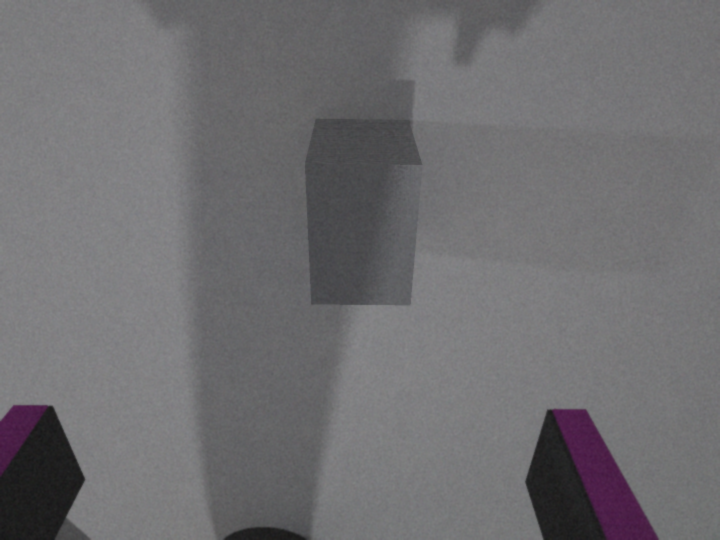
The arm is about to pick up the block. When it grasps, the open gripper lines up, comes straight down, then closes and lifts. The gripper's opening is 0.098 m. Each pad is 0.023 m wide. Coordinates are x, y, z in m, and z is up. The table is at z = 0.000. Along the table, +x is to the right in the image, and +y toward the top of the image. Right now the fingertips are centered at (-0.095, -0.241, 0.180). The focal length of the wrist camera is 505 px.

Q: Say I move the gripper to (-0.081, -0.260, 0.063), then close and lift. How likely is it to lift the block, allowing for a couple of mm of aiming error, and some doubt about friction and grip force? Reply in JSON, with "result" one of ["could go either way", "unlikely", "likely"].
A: {"result": "could go either way"}
